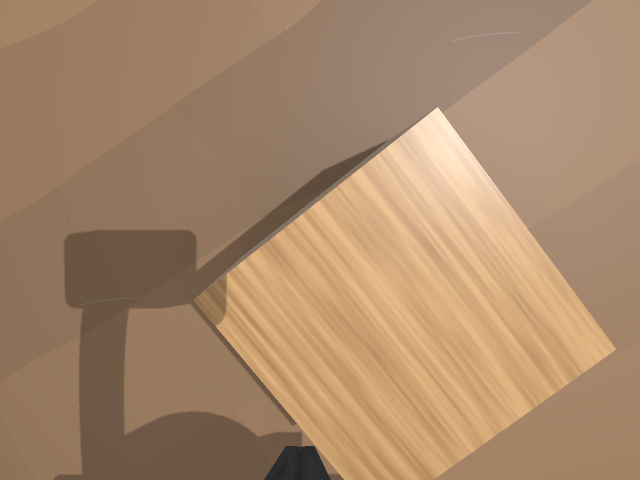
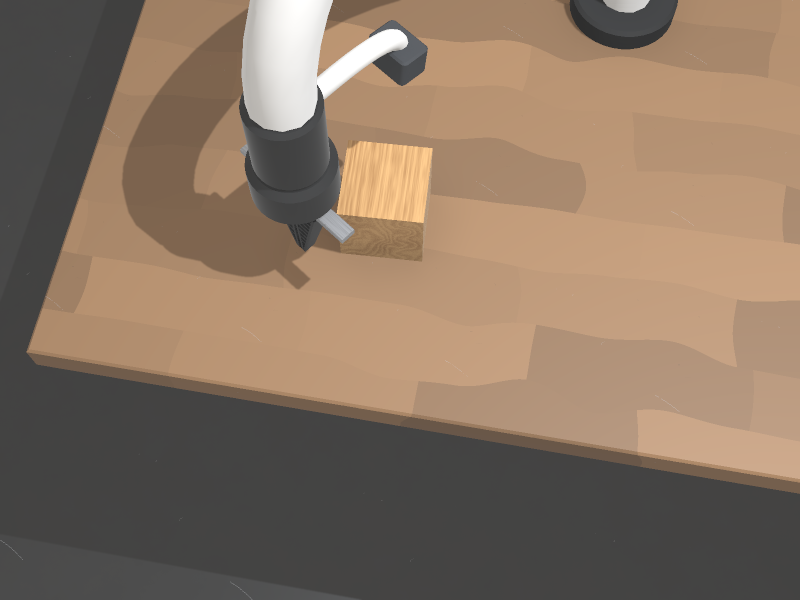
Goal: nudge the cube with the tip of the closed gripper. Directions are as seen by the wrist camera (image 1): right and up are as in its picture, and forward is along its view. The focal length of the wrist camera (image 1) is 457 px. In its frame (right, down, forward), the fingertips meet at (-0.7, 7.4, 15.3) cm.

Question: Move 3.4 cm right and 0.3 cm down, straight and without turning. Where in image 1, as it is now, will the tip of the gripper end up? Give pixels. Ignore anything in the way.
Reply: (401, 467)

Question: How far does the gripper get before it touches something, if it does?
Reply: All the way

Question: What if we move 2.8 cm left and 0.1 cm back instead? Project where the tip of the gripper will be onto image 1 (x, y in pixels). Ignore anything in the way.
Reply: (216, 461)
